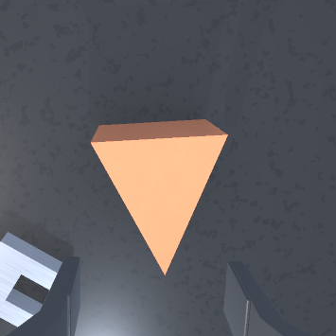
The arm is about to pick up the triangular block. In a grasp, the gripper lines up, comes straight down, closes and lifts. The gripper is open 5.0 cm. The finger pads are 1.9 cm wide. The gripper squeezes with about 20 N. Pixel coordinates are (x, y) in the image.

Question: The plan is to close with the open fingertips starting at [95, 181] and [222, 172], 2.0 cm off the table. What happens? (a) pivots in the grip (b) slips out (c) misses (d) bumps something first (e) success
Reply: e
